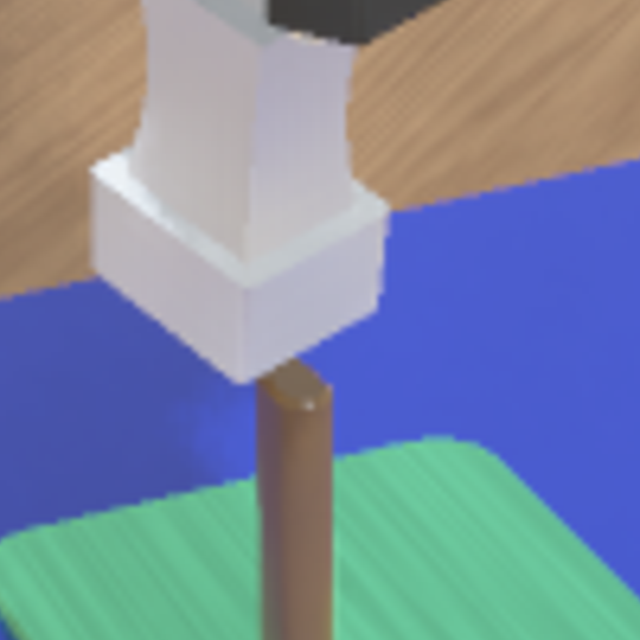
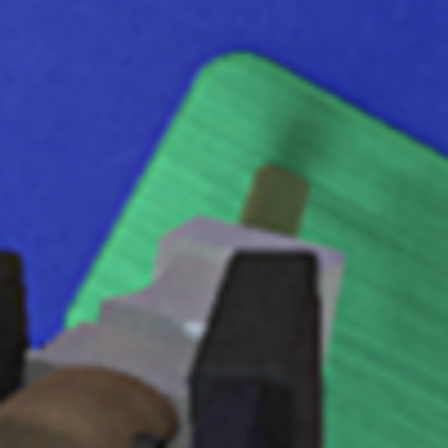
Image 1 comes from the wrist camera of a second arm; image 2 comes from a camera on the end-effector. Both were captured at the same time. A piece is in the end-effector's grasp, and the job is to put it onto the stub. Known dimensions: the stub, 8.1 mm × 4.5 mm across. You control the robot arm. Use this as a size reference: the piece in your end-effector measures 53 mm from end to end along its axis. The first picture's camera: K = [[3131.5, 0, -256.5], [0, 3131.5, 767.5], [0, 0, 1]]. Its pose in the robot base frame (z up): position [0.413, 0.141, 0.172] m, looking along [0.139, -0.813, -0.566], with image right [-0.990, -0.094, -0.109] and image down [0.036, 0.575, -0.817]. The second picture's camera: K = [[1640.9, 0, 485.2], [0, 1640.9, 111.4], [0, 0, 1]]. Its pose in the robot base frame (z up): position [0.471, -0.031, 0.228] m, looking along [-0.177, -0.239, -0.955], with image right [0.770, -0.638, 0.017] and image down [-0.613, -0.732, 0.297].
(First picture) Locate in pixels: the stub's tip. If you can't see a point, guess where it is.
(294, 378)
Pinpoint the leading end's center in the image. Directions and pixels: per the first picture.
(233, 287)
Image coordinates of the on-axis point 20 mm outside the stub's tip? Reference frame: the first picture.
(291, 133)
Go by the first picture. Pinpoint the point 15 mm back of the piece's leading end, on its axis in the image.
(244, 125)
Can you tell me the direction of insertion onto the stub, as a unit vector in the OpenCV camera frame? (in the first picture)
[0.11, 0.82, 0.57]
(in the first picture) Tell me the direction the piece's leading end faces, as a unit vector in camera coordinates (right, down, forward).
[0.07, 0.65, 0.76]
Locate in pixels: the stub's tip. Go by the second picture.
(247, 296)
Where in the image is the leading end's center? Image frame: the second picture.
(257, 293)
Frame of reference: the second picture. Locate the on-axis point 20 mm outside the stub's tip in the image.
(223, 375)
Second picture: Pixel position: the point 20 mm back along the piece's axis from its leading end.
(189, 345)
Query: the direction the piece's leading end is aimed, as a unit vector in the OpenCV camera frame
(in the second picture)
[0.19, -0.14, 0.97]
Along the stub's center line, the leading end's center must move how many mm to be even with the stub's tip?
9 mm
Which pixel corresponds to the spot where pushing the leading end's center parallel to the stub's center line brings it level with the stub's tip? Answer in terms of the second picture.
(266, 261)
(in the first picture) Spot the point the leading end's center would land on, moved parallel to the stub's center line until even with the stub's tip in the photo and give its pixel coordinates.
(235, 391)
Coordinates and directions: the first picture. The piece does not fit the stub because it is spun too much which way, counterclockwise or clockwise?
counterclockwise
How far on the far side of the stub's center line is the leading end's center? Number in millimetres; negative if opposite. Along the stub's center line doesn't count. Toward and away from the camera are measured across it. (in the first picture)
-2
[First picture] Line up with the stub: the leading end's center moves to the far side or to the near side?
Far side
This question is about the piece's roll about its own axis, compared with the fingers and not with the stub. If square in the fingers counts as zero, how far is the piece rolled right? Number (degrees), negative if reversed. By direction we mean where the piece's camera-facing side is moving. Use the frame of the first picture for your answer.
-12
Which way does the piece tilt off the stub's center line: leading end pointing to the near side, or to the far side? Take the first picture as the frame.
Far side
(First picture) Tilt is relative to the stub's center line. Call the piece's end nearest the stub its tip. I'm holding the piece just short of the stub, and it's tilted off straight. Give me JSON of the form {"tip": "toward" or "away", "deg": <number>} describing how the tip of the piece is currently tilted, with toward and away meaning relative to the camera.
{"tip": "away", "deg": 14}
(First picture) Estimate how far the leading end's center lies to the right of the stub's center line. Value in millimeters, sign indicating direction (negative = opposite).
-4
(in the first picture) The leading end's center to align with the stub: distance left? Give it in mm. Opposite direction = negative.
-4
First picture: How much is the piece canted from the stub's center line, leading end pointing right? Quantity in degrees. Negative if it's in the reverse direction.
-4
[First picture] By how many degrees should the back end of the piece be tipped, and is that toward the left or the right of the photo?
4°, toward the left.
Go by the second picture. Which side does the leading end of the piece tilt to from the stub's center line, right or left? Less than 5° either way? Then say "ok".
Right
